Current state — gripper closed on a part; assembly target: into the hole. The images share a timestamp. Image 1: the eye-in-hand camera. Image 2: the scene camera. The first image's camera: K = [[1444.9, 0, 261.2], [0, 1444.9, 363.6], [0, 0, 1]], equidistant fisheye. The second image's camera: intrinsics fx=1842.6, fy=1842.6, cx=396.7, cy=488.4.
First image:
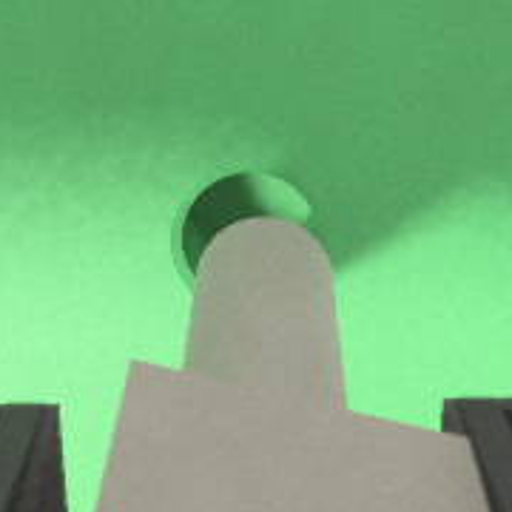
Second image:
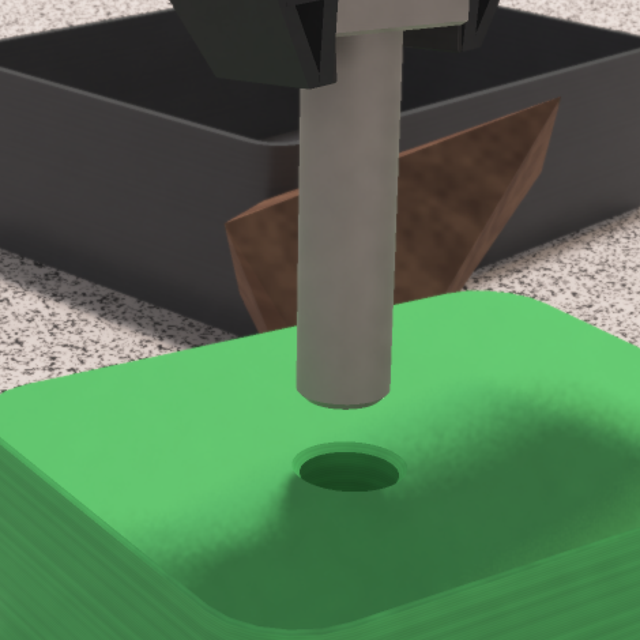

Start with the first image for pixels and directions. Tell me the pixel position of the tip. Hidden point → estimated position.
(264,278)
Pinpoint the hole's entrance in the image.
(249,241)
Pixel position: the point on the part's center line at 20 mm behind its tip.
(262,374)
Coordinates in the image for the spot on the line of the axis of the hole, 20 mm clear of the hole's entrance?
(250,313)
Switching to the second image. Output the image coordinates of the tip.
(343,395)
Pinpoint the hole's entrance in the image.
(349,466)
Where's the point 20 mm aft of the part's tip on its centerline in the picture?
(347,228)
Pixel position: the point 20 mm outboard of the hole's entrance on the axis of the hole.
(357,307)
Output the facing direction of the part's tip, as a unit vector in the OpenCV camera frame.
[-0.04, 0.91, 0.40]
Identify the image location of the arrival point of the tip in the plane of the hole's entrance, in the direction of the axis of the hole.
(339,467)
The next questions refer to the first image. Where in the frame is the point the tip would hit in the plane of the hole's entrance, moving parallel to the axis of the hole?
(263,247)
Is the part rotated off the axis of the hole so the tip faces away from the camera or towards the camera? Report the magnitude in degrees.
2° towards
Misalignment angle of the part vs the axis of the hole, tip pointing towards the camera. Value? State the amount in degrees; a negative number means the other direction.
2
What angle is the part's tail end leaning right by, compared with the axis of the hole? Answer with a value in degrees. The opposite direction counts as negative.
-1
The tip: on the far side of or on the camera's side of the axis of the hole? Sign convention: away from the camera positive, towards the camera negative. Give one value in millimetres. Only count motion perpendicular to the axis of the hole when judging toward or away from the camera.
0.6
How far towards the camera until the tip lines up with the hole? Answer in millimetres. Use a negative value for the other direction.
0.6
